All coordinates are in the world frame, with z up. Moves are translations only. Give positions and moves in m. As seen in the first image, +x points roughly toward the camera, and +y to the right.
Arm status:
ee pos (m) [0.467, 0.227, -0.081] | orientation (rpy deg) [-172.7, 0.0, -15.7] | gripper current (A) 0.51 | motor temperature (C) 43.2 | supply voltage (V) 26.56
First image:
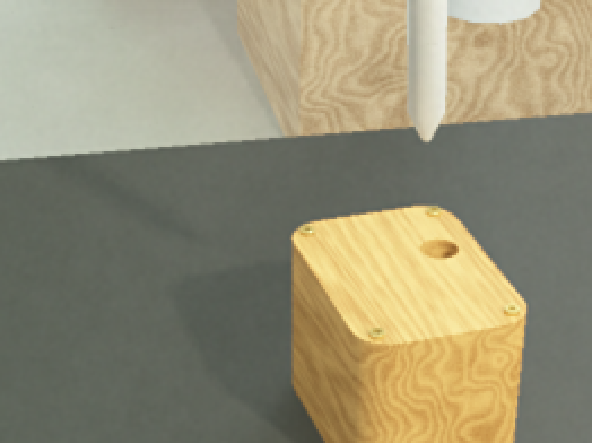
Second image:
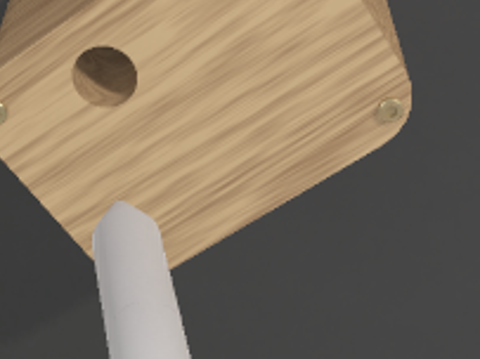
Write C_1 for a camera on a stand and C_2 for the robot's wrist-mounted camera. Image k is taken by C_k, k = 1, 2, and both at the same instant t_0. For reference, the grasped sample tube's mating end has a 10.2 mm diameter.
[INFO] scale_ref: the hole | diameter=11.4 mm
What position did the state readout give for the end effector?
[0.467, 0.227, -0.081]
